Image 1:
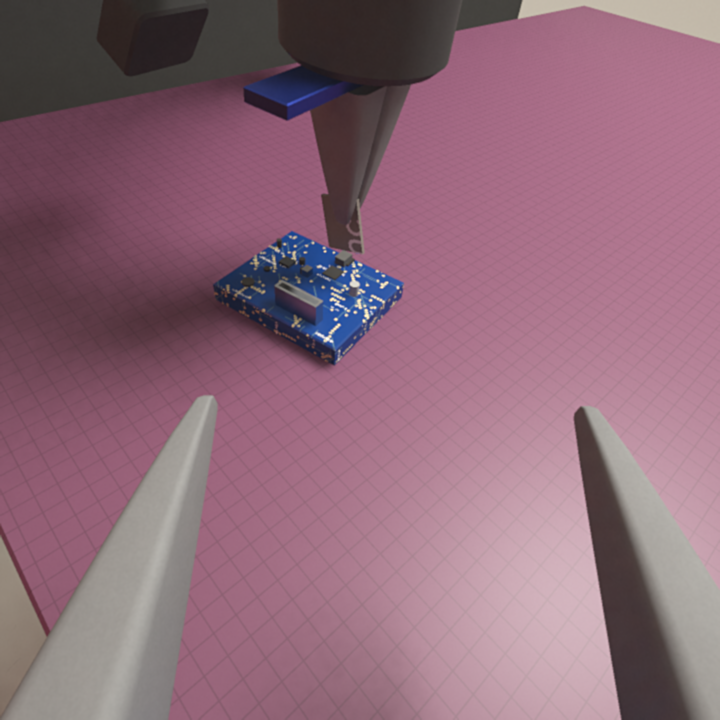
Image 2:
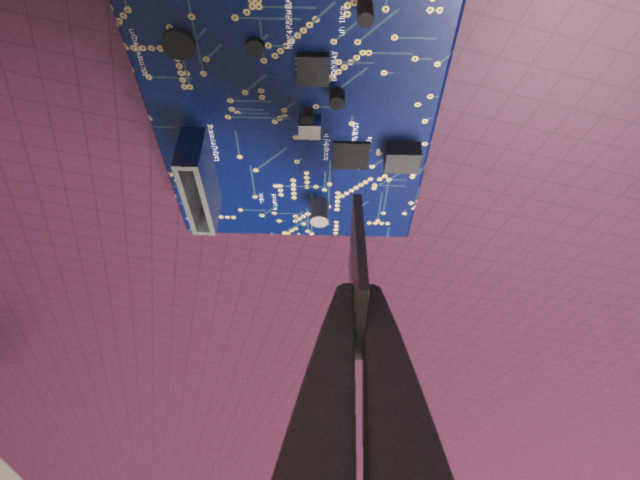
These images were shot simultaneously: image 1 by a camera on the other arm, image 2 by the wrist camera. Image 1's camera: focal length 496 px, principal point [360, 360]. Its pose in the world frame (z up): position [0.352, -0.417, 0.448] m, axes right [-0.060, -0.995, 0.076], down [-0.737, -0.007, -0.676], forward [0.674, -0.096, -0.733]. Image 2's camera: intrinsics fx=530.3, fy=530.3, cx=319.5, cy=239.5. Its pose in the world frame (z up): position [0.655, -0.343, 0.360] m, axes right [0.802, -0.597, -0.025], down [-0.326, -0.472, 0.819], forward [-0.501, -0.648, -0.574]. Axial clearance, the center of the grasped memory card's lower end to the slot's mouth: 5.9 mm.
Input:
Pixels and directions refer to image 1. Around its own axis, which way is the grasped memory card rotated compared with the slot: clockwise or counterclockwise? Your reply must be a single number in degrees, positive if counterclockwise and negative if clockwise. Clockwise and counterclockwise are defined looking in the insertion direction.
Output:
0
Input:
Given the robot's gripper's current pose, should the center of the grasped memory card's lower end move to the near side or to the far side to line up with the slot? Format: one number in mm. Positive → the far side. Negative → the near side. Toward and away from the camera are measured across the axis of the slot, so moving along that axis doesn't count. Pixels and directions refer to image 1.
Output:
-33.2
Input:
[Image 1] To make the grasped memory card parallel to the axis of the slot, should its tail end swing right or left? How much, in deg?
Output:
10 degrees right
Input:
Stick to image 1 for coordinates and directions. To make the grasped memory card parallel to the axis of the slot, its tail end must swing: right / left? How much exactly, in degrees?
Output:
10 degrees right
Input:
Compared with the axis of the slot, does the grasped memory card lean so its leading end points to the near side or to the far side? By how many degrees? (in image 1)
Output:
8 degrees to the near side
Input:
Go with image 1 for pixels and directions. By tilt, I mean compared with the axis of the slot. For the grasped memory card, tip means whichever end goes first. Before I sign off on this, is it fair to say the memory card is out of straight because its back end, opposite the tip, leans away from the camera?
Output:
Yes
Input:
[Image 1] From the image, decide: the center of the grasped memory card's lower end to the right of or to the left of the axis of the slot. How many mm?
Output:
26.2 mm right
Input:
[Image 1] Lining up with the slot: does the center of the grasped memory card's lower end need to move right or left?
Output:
Left
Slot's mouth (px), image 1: [298, 293]
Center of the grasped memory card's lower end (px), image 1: [346, 250]
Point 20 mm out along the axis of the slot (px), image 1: [297, 263]
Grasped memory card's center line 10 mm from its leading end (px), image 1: [344, 234]
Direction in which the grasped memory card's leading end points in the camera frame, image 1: [0.10, 0.77, 0.63]
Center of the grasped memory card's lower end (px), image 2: [354, 230]
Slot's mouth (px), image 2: [195, 203]
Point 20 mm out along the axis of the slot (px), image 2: [181, 268]
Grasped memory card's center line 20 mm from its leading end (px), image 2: [358, 286]
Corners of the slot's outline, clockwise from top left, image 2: [177, 170], [192, 171], [210, 232], [197, 232]
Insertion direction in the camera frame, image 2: [0.03, -0.82, 0.57]
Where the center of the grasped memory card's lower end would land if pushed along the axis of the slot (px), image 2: [354, 212]
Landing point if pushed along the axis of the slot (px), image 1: [345, 258]
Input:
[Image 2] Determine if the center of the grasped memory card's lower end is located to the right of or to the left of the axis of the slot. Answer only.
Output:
Right
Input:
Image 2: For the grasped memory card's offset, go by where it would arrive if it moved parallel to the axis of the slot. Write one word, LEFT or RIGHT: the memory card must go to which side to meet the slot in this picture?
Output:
LEFT
